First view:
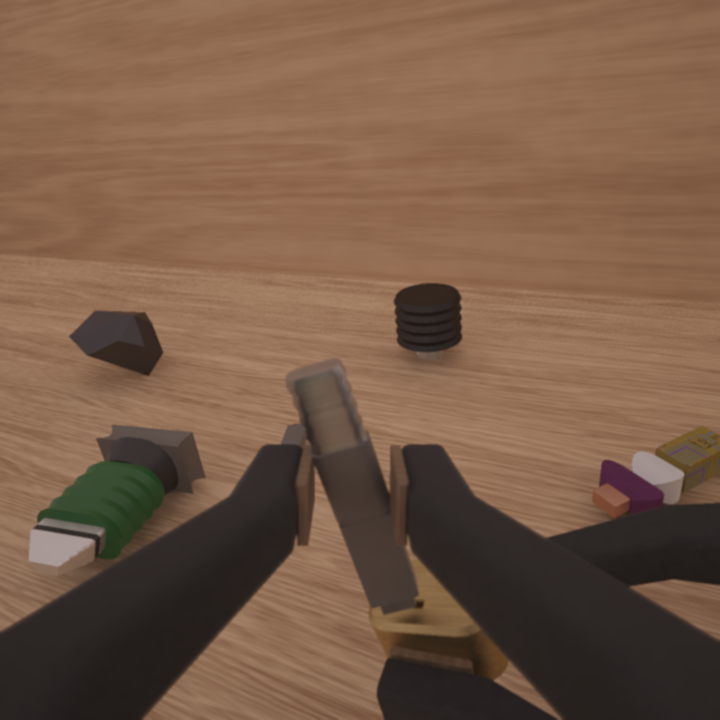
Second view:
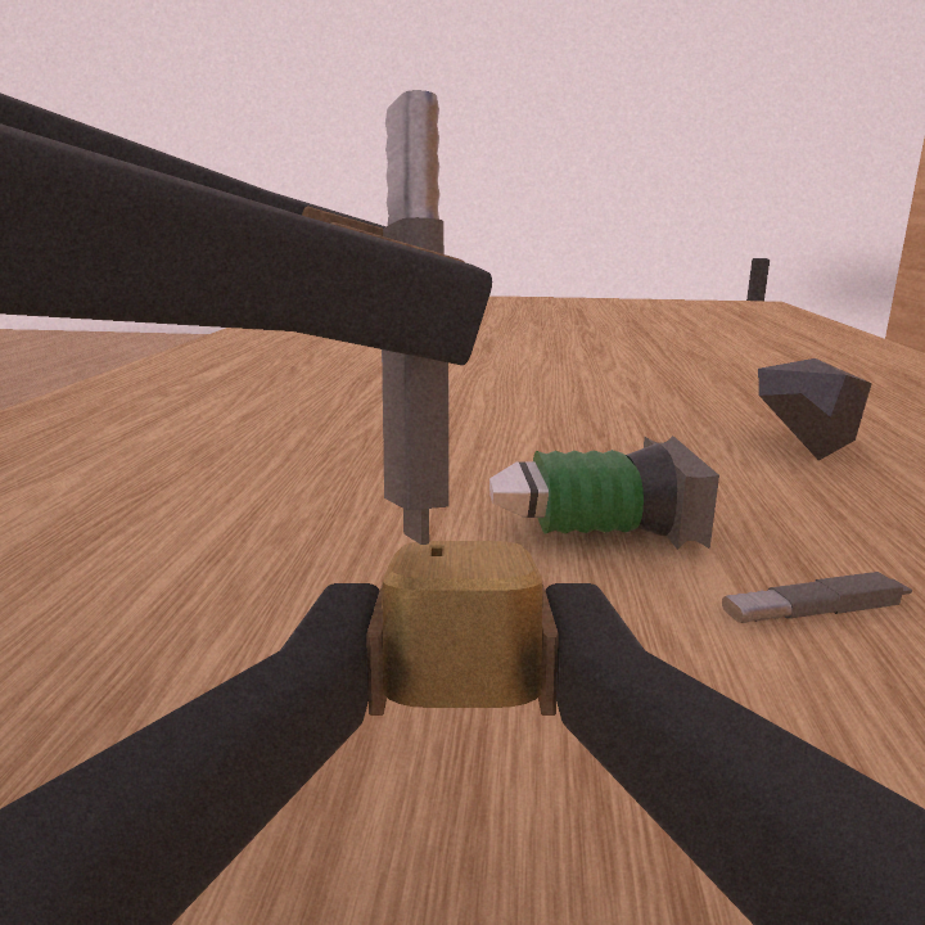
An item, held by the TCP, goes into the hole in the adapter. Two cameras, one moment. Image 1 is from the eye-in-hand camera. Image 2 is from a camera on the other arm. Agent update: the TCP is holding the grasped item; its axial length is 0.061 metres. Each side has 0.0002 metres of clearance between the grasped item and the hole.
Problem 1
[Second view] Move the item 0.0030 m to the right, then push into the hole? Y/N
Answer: No. Swing the item's rear end 4° away from the viewer, pivoting on its tip. Roll it 24° clockwise, as seen from its rear end. Then make that move, and push it straight in.
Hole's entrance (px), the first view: [406, 603]
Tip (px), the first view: [399, 609]
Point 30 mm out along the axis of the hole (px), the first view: [360, 500]
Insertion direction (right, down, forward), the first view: [0.34, 0.87, 0.36]
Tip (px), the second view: [416, 539]
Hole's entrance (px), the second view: [436, 550]
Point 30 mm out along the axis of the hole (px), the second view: [435, 347]
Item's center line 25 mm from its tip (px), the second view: [414, 369]
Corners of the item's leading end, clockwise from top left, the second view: [403, 534], [411, 533], [429, 544], [421, 545]
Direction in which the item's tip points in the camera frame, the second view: [0.00, 0.99, 0.14]
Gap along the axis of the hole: 0.0017 m
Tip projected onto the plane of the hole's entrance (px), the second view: [416, 550]
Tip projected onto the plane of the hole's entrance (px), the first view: [402, 614]
